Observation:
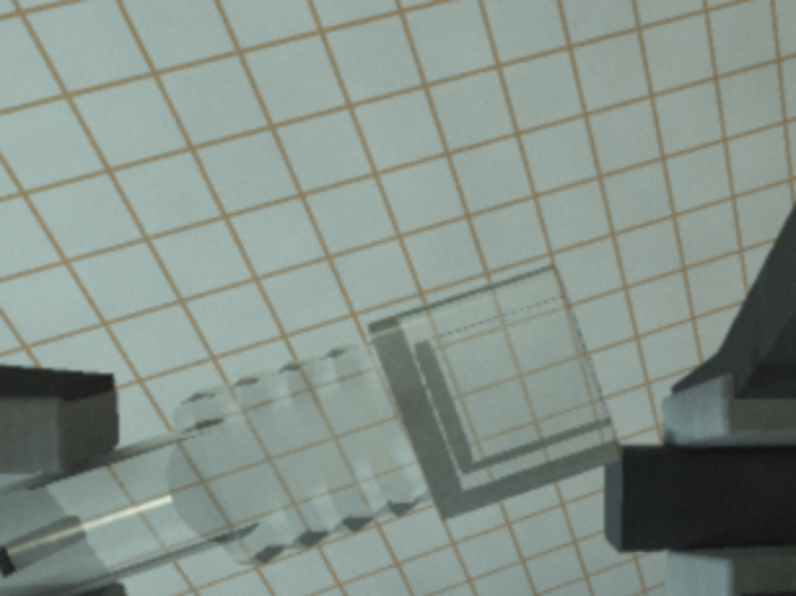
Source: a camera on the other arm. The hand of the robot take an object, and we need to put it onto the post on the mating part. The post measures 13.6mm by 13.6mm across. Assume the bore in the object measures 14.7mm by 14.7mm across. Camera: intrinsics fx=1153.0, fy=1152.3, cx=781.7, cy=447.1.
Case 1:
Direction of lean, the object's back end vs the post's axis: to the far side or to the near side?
Far side

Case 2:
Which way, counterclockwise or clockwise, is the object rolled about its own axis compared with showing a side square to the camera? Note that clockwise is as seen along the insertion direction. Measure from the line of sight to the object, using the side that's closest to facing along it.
Clockwise

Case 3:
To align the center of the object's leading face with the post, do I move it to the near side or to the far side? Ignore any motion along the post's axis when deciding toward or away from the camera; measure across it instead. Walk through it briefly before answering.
Leading end at [589, 357], post at [612, 497]
Gap along the axis ≈ 7.7 mm
Pushed straight on, it lands at [657, 358]
Its miss has a component of 46.5 px to the near side
Scale that way ≈ 1.58 px/mm
Offset = 46.5 / 1.58 = 29.4 mm
So: Far side
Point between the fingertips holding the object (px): [98, 531]
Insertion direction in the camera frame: [0.95, -0.01, 0.32]
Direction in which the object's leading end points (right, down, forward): [0.94, -0.33, 0.12]
